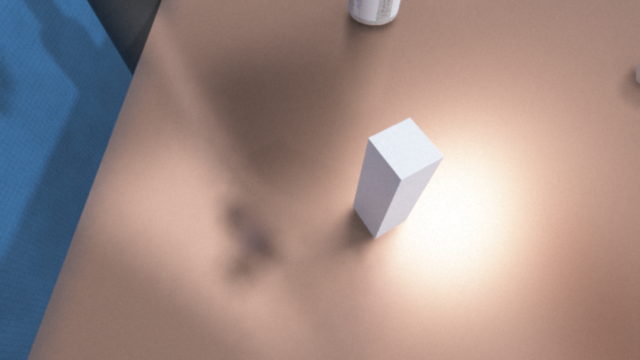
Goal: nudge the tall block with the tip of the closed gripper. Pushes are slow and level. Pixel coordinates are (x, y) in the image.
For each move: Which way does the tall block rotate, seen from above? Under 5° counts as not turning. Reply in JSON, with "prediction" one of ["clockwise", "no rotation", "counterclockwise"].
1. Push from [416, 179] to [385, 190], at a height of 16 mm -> {"prediction": "counterclockwise"}
